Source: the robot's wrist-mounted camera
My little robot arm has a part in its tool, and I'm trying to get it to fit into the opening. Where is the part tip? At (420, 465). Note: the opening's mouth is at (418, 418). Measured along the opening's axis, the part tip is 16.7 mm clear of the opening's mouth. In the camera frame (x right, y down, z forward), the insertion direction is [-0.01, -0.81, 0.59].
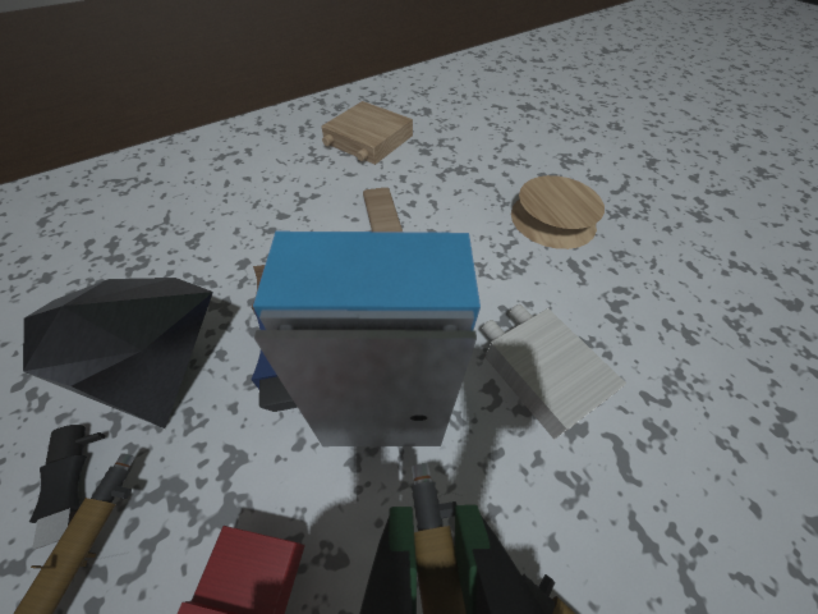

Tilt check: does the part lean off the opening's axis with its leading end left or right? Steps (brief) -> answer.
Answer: Leading end at (420, 465)
30 mm back along its center line: (438, 577)
If it were straight, that would be at (423, 579)
The difference has a component of 15.9 px right
At about 3.55 px/mm, that's 15.9 / 3.55 = 4.5 mm
Its back end leans asin(4.5 / 30) = 9° that way, so its leading end points left
Final answer: left
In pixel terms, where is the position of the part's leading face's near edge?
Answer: (420, 463)
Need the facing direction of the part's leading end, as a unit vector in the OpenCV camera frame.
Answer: [-0.16, -0.80, 0.57]
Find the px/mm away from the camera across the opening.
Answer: 0.9
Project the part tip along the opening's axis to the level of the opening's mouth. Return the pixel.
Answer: (418, 415)
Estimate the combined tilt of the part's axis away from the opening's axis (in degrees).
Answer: 9
